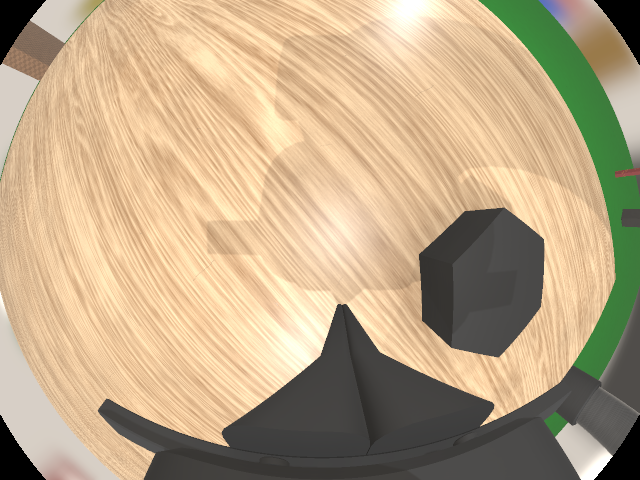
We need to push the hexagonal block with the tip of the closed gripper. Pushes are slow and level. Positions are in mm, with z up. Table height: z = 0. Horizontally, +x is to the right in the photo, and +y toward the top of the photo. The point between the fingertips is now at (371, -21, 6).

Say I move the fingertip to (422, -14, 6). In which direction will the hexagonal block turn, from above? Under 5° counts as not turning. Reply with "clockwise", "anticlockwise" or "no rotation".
no rotation

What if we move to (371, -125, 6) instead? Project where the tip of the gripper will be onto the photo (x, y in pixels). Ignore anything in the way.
(334, 448)

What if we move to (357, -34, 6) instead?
(309, 336)
